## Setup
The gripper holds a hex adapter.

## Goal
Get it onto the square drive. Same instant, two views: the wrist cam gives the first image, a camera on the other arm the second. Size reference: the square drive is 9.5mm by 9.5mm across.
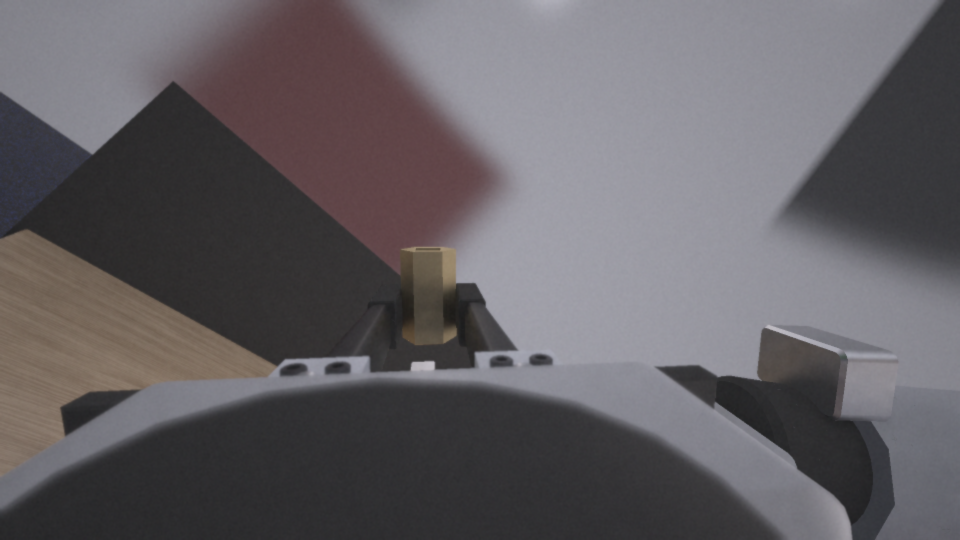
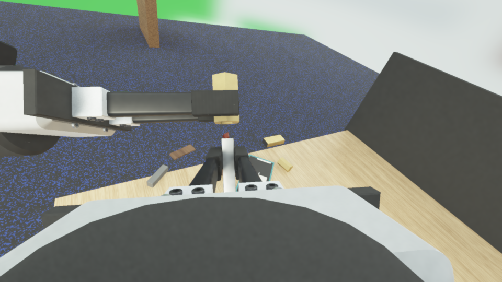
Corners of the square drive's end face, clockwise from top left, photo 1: [411, 362], [434, 361], [434, 370], [410, 371]
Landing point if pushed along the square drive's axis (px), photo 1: [430, 365]
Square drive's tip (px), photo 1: [422, 366]
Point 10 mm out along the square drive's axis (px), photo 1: [422, 343]
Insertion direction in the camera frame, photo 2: [0.05, 1.00, -0.03]
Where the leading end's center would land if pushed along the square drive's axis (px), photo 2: [227, 138]
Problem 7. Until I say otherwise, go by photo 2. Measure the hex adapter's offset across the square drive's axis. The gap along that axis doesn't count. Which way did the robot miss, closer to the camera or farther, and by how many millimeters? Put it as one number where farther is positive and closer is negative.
-3.0 mm
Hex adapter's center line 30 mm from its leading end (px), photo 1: [428, 264]
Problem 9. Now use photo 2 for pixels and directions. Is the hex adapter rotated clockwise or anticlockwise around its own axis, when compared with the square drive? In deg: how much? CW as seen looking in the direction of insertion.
0°
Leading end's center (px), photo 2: [226, 122]
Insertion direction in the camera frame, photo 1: [0.00, 0.99, 0.15]
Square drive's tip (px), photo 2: [227, 138]
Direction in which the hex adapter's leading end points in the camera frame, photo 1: [0.00, 0.99, 0.15]
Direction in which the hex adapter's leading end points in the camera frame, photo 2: [0.05, 1.00, -0.03]
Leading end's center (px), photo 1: [429, 337]
